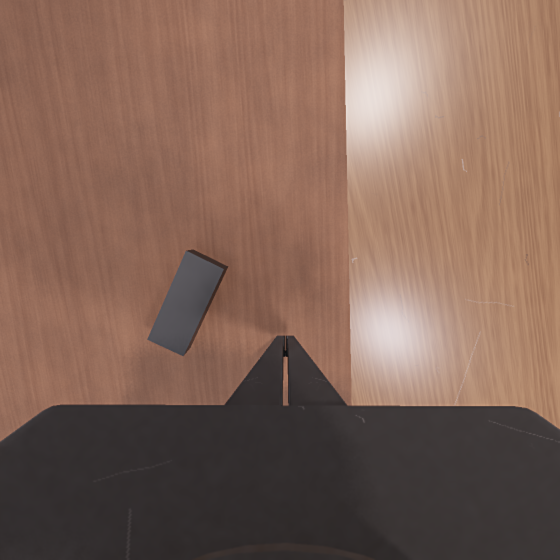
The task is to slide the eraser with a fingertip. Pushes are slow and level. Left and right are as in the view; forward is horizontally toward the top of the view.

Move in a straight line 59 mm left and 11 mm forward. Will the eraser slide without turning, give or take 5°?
No
